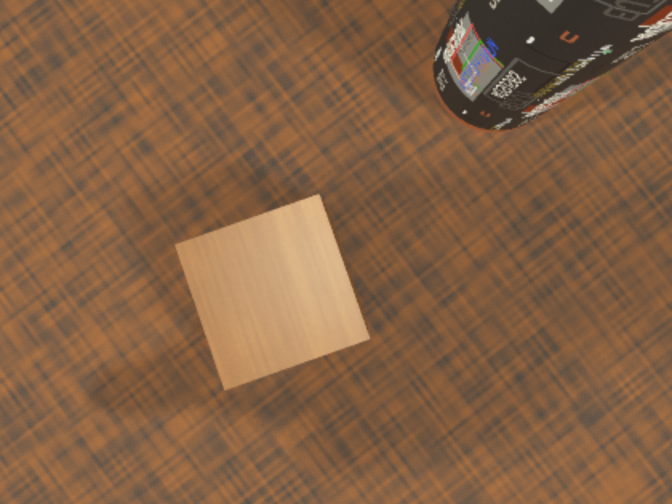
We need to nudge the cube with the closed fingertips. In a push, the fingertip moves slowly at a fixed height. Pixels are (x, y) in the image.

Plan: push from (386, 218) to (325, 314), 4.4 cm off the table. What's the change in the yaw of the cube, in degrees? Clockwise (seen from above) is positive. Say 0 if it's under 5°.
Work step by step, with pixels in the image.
In the image, it goes mostly down.
The center of mass is at (281, 285). Projected to the push's height, it's at (274, 289).
The push's line passes right of the center of mass.
Pushing down, right of the center of mass, turns it clockwise.
Answer: 31
